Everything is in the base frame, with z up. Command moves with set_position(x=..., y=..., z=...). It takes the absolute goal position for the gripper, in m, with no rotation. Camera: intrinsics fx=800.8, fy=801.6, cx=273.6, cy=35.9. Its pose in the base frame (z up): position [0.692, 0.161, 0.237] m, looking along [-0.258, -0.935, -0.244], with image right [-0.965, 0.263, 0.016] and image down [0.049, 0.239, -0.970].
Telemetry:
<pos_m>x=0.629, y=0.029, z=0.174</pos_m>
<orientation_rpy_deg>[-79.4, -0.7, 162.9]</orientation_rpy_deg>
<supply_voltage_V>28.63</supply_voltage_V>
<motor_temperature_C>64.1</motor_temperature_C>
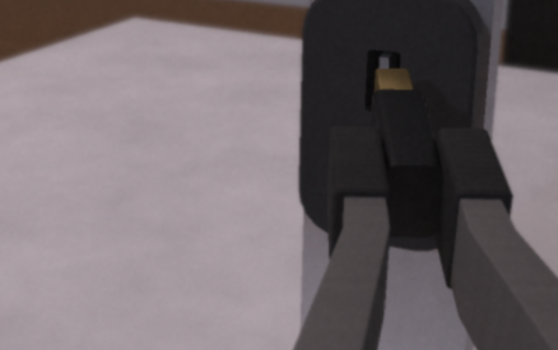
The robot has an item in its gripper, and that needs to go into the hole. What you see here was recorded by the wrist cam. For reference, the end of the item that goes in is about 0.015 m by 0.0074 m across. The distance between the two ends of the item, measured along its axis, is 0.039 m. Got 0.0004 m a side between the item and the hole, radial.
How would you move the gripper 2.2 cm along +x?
set_position(x=0.651, y=0.029, z=0.174)

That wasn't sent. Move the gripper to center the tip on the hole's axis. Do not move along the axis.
set_position(x=0.632, y=0.027, z=0.174)
